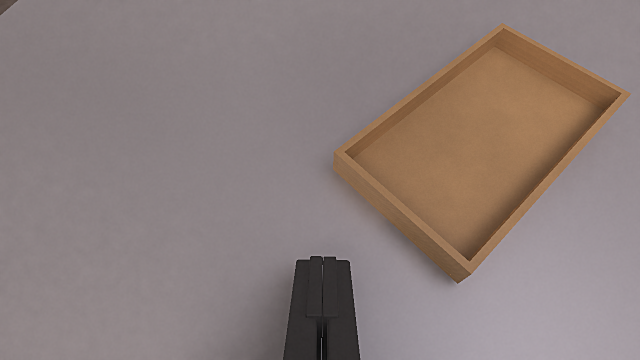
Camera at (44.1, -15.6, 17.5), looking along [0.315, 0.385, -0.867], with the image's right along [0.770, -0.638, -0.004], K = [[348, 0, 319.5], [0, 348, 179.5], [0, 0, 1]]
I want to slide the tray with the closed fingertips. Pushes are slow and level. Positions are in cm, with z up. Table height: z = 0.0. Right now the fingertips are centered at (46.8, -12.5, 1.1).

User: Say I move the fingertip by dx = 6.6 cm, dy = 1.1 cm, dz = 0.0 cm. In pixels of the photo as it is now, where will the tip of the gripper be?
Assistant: (403, 183)

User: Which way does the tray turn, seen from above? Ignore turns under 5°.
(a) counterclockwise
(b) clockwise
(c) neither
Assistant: c
